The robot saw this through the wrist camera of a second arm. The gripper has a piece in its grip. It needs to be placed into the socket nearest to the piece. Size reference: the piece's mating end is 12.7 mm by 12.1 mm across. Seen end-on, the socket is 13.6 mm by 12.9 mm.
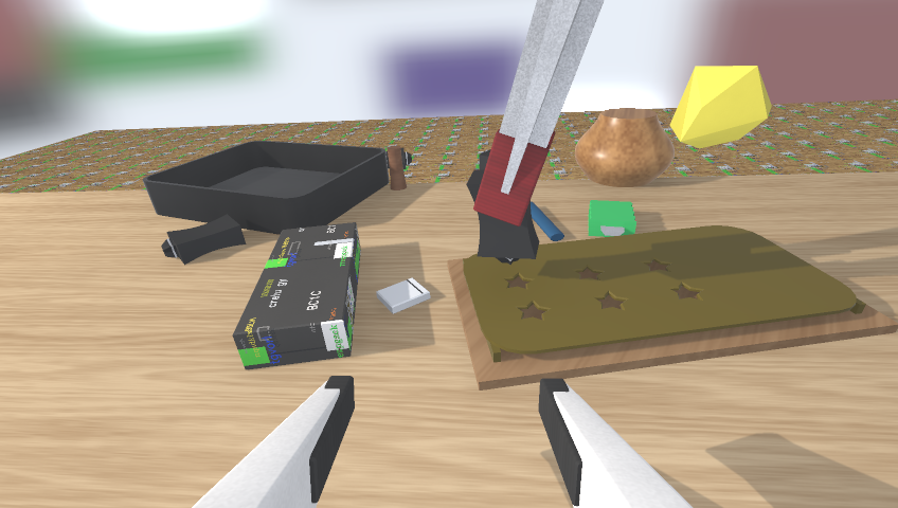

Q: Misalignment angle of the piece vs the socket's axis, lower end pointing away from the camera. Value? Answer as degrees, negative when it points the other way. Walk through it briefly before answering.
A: Lower end at (509, 260)
20 mm back along its center line: (505, 224)
If it were straight, that would be at (510, 221)
The difference has a component of 2.2 px towards the camera
At about 0.94 px/mm, that's 2.2 / 0.94 = 2.3 mm
Its top leans asin(2.3 / 20) = 7° that way, so its lower end points away from the camera
Answer: 7

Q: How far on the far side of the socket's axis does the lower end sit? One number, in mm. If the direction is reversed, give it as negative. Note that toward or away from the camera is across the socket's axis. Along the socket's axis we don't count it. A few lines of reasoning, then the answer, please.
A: Lower end at (509, 260), socket at (517, 281)
Gap along the axis ≈ 10.5 mm
Pushed straight in, it lands at (509, 279)
Its miss has a component of 1.8 px away from the camera
Scale that way ≈ 1.11 px/mm
Offset = 1.8 / 1.11 = 1.6 mm
Answer: 1.6

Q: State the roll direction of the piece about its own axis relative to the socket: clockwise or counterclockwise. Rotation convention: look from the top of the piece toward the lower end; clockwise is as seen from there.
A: Clockwise

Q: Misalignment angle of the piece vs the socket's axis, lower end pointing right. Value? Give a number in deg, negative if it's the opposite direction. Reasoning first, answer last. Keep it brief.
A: Lower end at (509, 260)
20 mm back along its center line: (505, 224)
If it were straight, that would be at (510, 221)
The difference has a component of 4.0 px left
At about 2.24 px/mm, that's 4.0 / 2.24 = 1.8 mm
Its top leans asin(1.8 / 20) = 5° that way, so its lower end points right
Answer: 5

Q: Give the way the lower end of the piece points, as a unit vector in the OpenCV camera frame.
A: [0.16, 0.81, 0.56]

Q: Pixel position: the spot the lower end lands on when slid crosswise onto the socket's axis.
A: (518, 262)
